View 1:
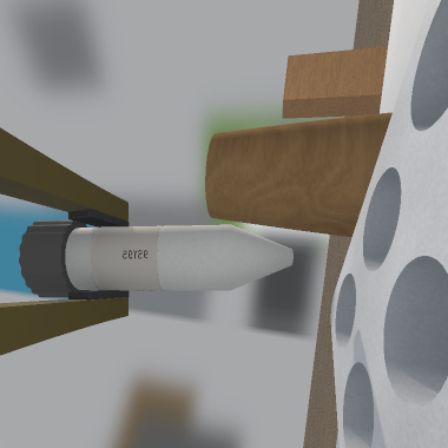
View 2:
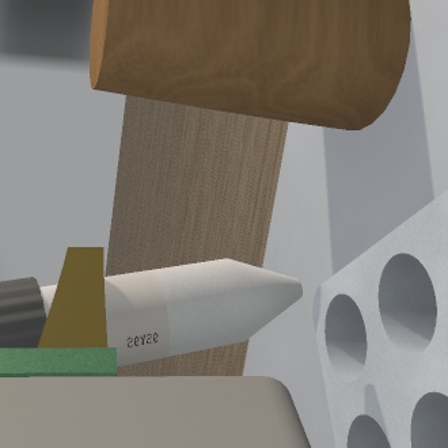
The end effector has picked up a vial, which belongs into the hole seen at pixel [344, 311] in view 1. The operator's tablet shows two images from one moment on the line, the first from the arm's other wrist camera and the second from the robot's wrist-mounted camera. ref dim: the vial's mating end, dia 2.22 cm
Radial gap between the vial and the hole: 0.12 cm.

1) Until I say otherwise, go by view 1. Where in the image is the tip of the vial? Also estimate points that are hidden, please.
x=291, y=257

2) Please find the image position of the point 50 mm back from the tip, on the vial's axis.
x=144, y=258

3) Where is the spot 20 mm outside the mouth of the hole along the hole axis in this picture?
x=279, y=303

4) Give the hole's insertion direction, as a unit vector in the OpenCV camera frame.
[0.95, 0.11, -0.28]

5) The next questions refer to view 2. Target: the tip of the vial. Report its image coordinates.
x=297, y=288

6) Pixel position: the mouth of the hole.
x=344, y=337

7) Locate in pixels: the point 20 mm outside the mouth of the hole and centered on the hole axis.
x=280, y=335

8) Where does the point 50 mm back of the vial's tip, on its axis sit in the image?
x=128, y=317

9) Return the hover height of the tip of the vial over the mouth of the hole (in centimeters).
1.82 cm

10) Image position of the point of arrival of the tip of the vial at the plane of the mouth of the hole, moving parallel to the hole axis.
x=357, y=290

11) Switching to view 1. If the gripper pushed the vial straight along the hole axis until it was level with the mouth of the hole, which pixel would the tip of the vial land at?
x=351, y=262

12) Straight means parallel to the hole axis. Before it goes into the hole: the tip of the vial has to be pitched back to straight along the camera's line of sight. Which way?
Toward the lens

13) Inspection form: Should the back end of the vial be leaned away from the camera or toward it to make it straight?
The back end should be leaned 10° away from the camera.

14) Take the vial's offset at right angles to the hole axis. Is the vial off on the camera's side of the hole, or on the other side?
the camera's side

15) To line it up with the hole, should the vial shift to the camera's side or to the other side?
the other side

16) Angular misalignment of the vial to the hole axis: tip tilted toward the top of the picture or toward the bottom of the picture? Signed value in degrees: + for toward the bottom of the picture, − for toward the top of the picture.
-6

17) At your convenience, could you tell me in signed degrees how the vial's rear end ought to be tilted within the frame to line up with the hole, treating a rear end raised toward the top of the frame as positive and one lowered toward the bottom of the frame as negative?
+6°
